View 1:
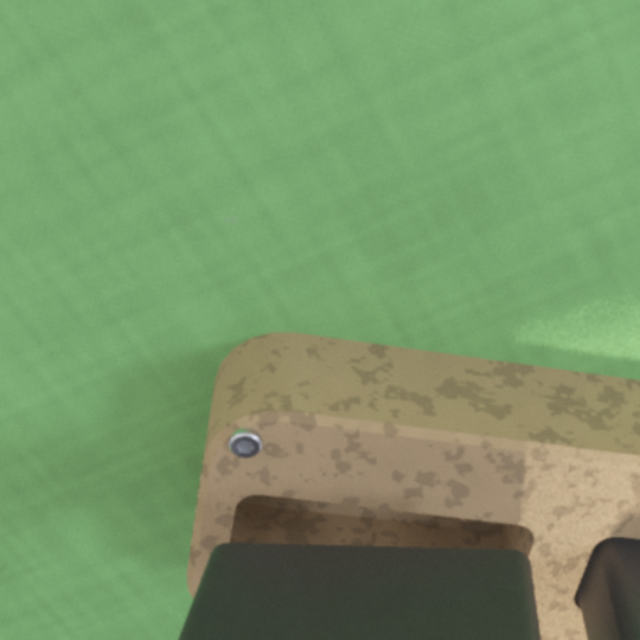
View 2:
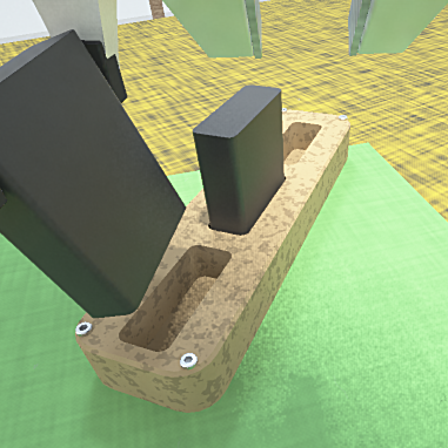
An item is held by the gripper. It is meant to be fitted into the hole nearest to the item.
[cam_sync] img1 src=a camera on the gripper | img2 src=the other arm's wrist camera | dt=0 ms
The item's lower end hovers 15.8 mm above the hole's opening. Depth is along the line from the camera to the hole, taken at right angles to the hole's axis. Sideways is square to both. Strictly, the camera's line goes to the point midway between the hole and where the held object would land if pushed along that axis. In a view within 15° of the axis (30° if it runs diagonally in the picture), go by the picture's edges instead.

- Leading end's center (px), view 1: [370, 595]
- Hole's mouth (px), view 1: [380, 550]
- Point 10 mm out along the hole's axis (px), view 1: [382, 599]
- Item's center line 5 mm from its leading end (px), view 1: [367, 614]
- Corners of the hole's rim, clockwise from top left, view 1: [238, 491], [539, 527], [512, 603], [224, 572]
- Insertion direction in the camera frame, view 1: [-0.05, -0.54, 0.84]
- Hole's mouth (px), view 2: [180, 291]
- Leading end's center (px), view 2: [143, 256]
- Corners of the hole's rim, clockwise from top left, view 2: [192, 243], [235, 252], [164, 354], [113, 338]
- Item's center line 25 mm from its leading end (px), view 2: [87, 187]
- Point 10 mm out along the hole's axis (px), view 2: [173, 268]
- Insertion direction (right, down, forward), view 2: [0.02, 0.72, 0.70]
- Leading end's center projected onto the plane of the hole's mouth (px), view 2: [156, 293]
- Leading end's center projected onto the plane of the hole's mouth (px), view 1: [367, 515]

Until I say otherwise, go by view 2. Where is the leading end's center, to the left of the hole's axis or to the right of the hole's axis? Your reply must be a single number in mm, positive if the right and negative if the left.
-7.3

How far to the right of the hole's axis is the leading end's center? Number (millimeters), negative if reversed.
-7.3

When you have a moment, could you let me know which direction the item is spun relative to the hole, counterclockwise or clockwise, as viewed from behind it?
Counterclockwise

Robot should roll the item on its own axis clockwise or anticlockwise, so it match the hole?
clockwise

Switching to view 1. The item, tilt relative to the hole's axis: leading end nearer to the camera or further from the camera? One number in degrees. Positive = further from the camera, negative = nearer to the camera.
17

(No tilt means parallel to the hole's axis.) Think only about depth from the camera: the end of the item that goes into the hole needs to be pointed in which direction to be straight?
Toward the camera

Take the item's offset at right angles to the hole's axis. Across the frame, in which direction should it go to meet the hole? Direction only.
right

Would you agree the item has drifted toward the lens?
Yes
